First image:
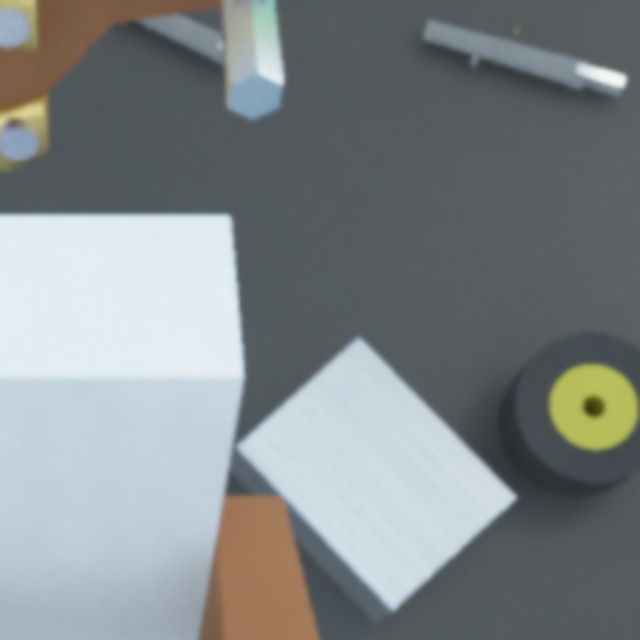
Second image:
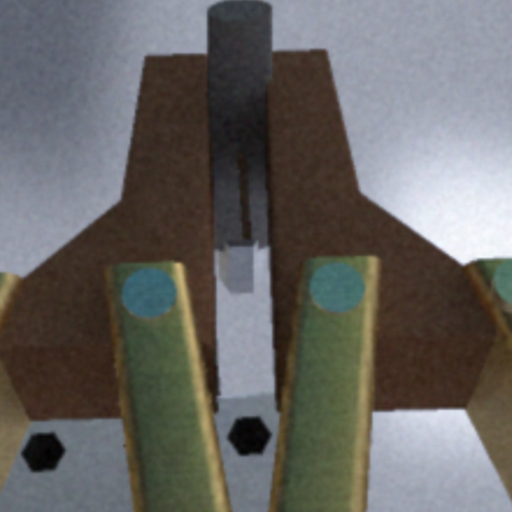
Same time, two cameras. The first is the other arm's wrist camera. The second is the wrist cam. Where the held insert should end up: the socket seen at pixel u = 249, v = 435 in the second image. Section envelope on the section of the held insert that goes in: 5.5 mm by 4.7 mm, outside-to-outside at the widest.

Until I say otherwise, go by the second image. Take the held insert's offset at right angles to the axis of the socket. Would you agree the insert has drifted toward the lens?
No
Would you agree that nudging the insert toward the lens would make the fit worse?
No
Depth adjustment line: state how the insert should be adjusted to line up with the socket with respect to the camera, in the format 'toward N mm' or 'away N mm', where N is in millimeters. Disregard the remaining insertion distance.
toward 11 mm
